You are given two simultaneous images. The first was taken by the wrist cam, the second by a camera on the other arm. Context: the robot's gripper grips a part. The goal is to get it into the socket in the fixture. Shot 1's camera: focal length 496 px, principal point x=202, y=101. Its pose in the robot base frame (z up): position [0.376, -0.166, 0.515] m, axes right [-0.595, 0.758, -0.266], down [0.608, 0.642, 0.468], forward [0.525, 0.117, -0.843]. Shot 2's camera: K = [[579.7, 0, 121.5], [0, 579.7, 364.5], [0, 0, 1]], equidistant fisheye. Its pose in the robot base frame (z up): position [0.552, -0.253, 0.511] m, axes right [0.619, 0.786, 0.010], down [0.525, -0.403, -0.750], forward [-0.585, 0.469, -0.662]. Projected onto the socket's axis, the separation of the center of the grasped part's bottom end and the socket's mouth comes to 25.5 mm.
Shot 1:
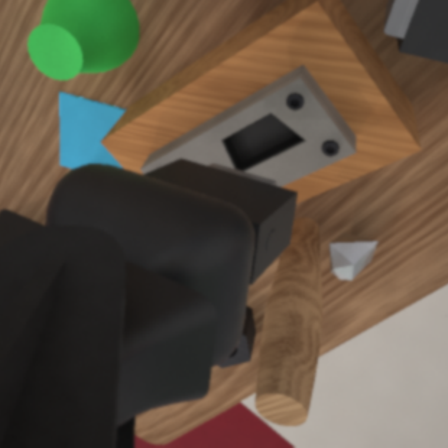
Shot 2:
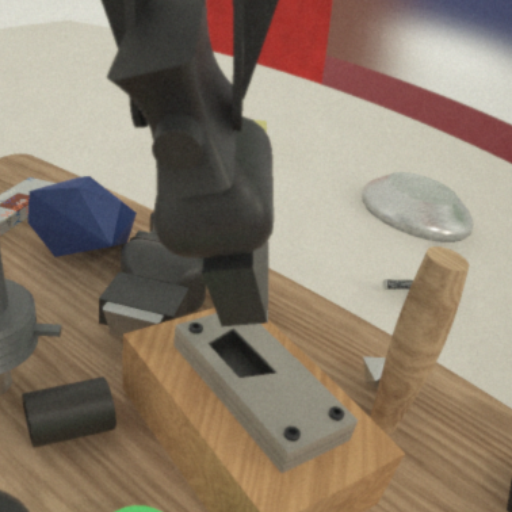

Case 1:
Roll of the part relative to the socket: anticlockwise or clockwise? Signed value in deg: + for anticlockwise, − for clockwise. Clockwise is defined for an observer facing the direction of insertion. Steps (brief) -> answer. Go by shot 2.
Across its tip, its midline runs from x=232, y=296 to x=268, y=293
Matched to the socket, that would run from x=235, y=305 to x=264, y=285
So it's rolled about 38° clockwise
=> -38
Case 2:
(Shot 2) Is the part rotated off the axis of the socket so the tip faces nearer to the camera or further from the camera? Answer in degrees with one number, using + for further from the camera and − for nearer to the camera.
17
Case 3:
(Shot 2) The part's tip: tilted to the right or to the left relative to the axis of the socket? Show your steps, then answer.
Tip at x=250, y=295
50 mm back along its center line: x=213, y=172
If it were straight, that would be at x=272, y=150
The difference has a component of 53.9 px to the left
At about 3.65 px/mm, that's 53.9 / 3.65 = 14.8 mm
Its back end leans asin(14.8 / 50) = 17° that way, so its tip points to the right
=> Right
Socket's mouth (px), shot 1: x=258, y=142
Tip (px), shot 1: x=242, y=192
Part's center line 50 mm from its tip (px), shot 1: x=131, y=266
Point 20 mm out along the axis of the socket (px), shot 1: x=246, y=180
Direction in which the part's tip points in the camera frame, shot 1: [0.50, -0.13, 0.86]
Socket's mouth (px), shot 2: x=239, y=354
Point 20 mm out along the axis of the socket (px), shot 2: x=247, y=308
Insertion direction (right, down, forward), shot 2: [-0.01, 0.75, 0.66]
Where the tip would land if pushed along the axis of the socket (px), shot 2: x=239, y=354
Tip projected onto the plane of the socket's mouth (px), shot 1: x=258, y=143
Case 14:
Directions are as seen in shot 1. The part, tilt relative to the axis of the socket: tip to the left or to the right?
Right
